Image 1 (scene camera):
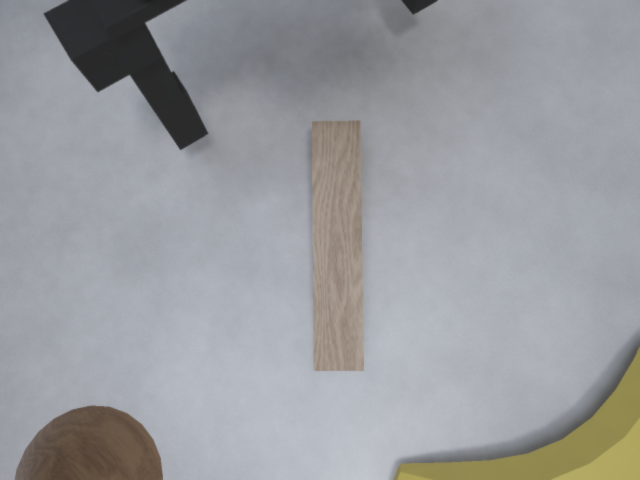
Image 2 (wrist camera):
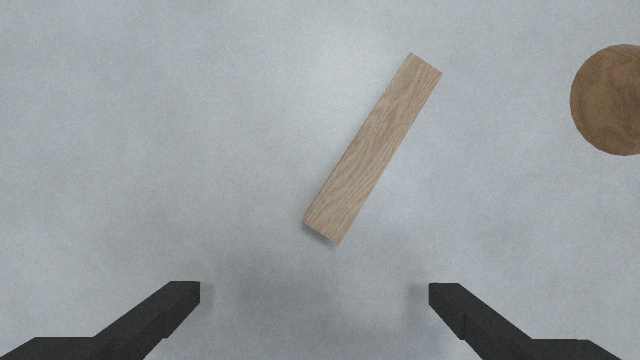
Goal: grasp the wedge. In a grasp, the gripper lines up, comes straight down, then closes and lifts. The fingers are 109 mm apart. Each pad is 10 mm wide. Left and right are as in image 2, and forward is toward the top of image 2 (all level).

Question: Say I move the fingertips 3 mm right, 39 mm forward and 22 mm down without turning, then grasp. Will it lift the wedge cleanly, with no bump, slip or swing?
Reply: Yes

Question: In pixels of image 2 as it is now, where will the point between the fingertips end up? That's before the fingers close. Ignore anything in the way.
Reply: (321, 207)

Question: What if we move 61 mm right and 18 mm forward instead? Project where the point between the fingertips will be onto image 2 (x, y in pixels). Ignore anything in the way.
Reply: (442, 254)

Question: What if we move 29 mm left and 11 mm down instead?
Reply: (258, 285)

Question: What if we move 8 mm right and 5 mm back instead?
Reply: (332, 302)

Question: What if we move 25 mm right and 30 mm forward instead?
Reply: (367, 230)
